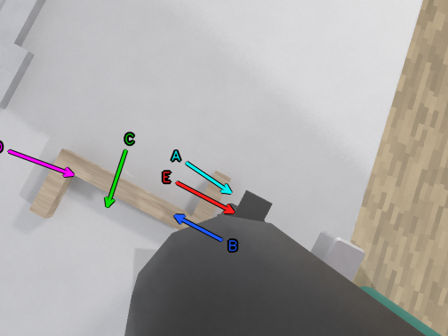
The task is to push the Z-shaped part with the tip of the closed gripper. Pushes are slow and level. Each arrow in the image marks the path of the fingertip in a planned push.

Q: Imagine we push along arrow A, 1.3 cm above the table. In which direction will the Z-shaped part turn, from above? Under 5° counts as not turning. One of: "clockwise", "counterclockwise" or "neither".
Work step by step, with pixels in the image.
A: The push goes from (187, 163) to (229, 192).
In the image, it goes mostly right.
The center of mass is at (132, 194).
The push's line passes above the center of mass.
Pushing right, above the center of mass, turns it clockwise.
Answer: clockwise
